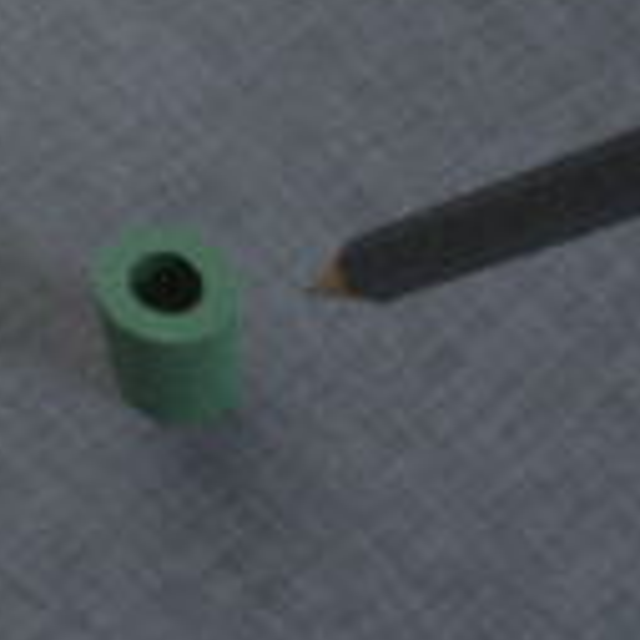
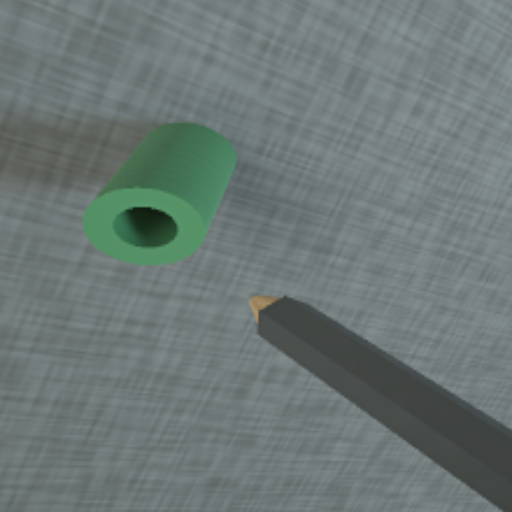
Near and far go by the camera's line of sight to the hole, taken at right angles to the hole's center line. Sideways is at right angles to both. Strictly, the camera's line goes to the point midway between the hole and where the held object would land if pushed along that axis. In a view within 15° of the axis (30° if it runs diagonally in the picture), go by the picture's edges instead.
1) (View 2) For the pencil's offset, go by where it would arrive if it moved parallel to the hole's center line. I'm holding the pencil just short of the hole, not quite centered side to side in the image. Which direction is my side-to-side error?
Rightward.
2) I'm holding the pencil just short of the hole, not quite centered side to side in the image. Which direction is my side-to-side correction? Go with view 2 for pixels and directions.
Leftward.
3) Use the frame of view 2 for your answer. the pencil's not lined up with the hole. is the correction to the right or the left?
to the left
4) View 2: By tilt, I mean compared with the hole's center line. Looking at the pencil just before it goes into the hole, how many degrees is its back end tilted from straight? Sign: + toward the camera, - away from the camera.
+20°
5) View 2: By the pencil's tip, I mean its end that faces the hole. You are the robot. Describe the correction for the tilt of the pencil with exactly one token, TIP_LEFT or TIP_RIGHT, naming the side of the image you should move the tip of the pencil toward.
TIP_RIGHT
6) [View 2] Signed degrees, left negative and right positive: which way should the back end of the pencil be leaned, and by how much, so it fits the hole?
-22°
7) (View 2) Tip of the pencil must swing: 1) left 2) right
2
